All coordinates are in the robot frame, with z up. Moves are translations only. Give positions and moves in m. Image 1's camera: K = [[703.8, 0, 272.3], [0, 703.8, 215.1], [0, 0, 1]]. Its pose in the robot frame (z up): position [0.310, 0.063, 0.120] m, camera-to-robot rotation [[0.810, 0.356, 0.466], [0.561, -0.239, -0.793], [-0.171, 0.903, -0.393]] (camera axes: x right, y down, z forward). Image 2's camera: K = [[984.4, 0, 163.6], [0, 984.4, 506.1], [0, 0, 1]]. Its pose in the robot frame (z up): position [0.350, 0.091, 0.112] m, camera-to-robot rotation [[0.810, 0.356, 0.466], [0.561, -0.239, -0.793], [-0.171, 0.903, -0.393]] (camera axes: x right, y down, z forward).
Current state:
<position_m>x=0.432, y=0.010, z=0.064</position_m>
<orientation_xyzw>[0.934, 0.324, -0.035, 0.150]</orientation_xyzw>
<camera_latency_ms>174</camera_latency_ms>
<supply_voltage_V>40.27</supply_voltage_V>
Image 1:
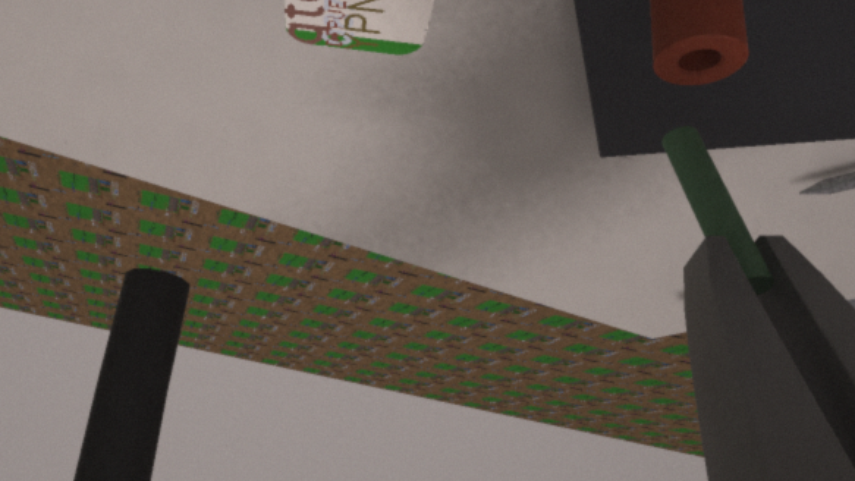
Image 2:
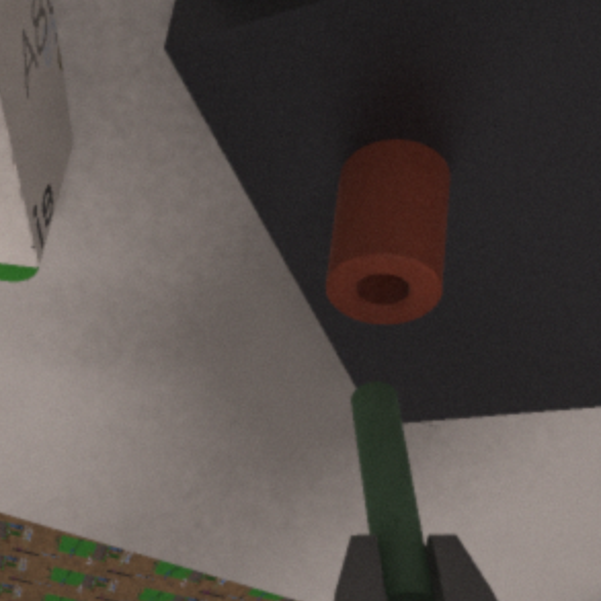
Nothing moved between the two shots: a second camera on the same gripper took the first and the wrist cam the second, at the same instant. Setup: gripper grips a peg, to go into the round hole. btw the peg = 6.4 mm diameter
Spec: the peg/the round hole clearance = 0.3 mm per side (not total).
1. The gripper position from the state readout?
x=0.432, y=0.010, z=0.064

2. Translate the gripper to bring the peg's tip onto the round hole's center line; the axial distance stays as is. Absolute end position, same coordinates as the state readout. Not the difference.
x=0.424, y=0.018, z=0.064
